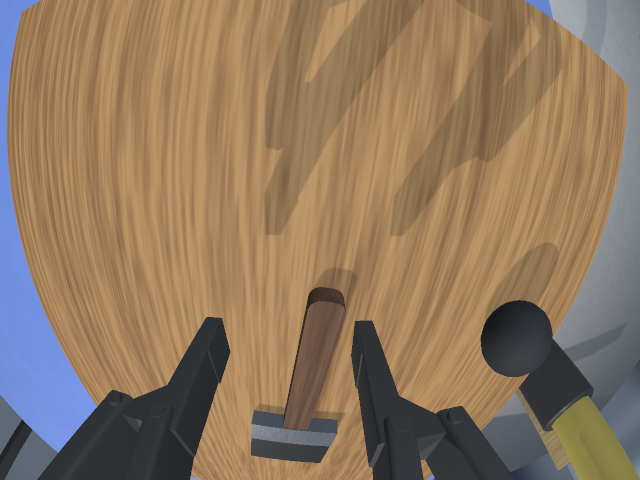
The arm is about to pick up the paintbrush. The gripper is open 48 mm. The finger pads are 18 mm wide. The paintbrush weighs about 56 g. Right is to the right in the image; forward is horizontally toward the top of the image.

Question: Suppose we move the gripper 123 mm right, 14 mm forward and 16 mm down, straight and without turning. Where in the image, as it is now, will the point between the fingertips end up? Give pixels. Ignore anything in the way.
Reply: [538, 274]

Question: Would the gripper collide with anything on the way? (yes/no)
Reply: no
